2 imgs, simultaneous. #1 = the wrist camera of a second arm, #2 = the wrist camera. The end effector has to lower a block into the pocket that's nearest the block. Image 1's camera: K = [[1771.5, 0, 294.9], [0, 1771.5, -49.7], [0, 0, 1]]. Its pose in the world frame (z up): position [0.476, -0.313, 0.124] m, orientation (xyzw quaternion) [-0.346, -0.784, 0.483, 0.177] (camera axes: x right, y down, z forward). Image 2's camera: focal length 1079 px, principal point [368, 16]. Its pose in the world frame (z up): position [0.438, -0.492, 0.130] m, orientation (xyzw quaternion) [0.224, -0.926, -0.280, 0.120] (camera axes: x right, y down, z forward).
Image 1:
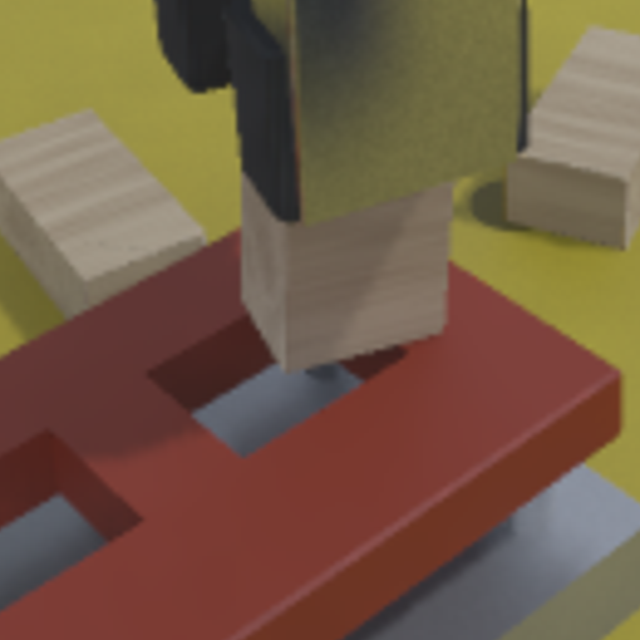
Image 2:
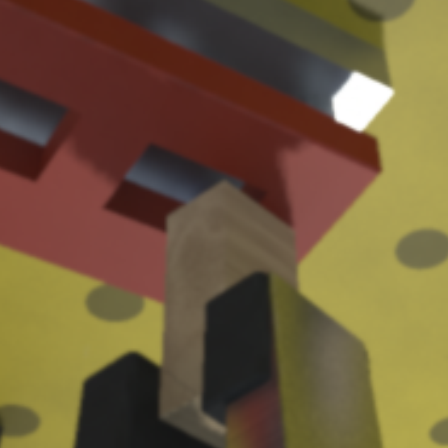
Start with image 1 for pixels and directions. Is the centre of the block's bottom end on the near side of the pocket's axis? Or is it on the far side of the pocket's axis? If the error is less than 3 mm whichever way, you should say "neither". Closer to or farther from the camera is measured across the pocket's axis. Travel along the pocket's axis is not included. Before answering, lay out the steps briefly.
Image 1: tip at [341, 317], pocket at [276, 363]
Image 2: tip at [232, 222], pocket at [185, 200]
Let g be the gap along the axis, d the offset away from image 1's camera, and s the offset to the right in image 1
s ≈ 5.6 mm
In image 1 it looks 3.3 mm out along the axis: 0.75 g + 0.66 d - 0.02 s = 3.3
In image 2 it looks 2.8 mm out along the axis: 0.7 g - 0.31 d + 0.64 s = 2.8
Solving: g = 0.8 mm, d = 4.3 mm
Answer: Far side
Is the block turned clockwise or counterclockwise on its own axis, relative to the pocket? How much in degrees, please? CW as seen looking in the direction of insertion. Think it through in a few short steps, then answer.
Across its tip, its midline runs from [262, 337] to [417, 297]
Matched to the pocket, that would run from [276, 352] to [403, 283]
So it's rolled about 17° clockwise
Answer: Clockwise, 17 degrees
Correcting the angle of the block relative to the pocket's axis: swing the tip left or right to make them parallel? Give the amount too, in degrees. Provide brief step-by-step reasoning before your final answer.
Tip at [341, 317]
10 mm back along its center line: [344, 220]
If it were straight, that would be at [336, 220]
The difference has a component of 8.9 px right
At about 12.31 px/mm, that's 8.9 / 12.31 = 0.7 mm
Its back end leans asin(0.7 / 10) = 4° that way, so its tip points left
Answer: Right, 4 degrees
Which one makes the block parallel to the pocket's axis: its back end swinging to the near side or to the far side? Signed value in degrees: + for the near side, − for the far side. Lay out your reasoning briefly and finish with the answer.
Tip at [341, 317]
10 mm back along its center line: [344, 220]
If it were straight, that would be at [336, 220]
The difference has a component of 0.6 px to the near side
At about 7.46 px/mm, that's 0.6 / 7.46 = 0.1 mm
Its back end leans asin(0.1 / 10) = 1° that way, so its tip points to the far side
Answer: -1
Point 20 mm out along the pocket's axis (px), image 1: [260, 162]
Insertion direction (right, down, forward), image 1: [0.06, 0.88, 0.47]
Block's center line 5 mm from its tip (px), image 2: [232, 252]
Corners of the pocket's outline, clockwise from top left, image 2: [150, 142], [268, 192], [217, 253], [101, 208]
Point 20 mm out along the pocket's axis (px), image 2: [178, 322]
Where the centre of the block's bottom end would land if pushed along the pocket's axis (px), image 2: [232, 218]
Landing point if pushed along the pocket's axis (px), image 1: [341, 324]
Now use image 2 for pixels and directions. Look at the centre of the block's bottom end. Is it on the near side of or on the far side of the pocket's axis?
Far side
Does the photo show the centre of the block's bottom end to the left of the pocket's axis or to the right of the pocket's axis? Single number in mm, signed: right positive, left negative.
6.2
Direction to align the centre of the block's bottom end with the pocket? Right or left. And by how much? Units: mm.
Left, 6.2 mm
